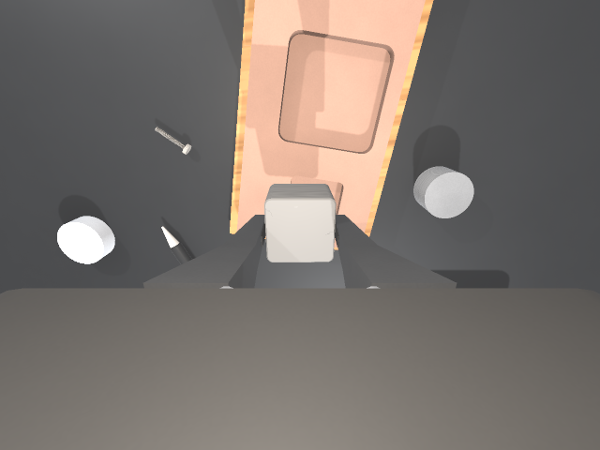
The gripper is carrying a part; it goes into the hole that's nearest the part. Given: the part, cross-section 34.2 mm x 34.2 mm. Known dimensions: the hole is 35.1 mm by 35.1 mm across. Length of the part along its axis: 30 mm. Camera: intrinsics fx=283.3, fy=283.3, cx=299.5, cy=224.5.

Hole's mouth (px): (313, 204)
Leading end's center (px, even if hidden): (299, 211)
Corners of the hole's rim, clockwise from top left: (291, 174), (344, 183), (334, 232), (284, 224)
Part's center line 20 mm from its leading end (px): (300, 224)
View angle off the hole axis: 18 deg
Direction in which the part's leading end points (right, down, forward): [-0.01, -0.37, 0.93]
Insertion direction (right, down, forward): [0.03, -0.37, 0.93]
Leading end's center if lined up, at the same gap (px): (314, 217)
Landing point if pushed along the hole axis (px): (300, 199)
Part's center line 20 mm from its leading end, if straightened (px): (298, 224)
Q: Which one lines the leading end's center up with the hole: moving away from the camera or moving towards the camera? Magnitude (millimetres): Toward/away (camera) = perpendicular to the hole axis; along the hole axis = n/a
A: 3.2 mm away
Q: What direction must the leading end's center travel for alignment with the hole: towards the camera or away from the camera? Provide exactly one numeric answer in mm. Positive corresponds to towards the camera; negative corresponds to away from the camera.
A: -3.2
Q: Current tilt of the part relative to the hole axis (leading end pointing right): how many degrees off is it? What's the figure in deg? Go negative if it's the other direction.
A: -3
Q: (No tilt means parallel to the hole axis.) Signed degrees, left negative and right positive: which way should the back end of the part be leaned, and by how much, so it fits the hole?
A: -3°
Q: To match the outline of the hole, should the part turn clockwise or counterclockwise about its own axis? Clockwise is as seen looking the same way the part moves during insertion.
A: Clockwise
